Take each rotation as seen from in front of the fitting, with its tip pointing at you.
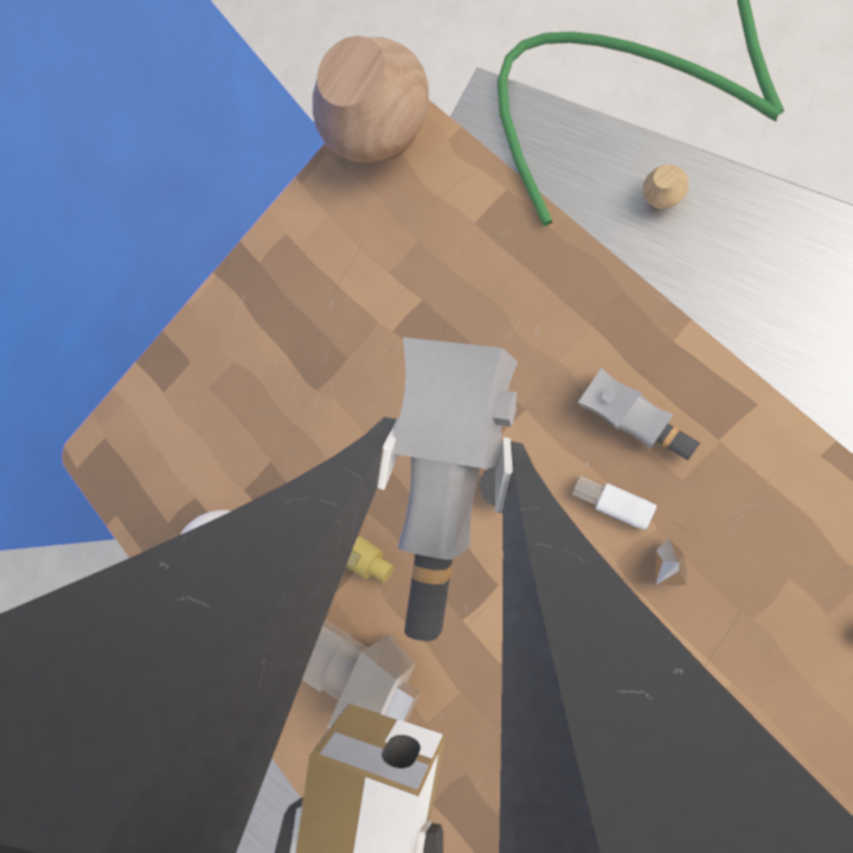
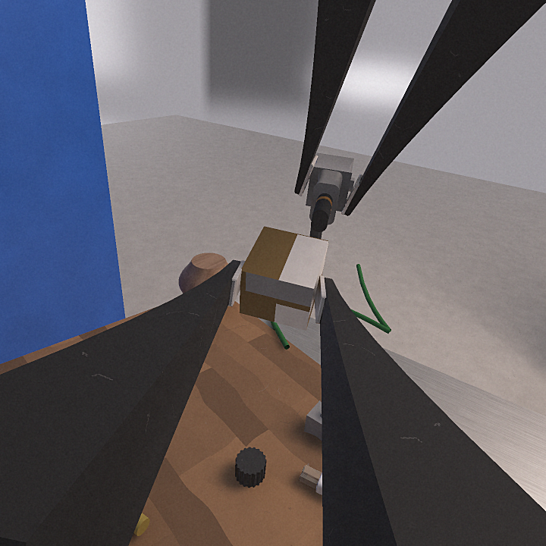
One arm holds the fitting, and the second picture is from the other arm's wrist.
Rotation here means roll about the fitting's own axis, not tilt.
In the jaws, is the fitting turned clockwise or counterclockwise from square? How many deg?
counterclockwise, 14°
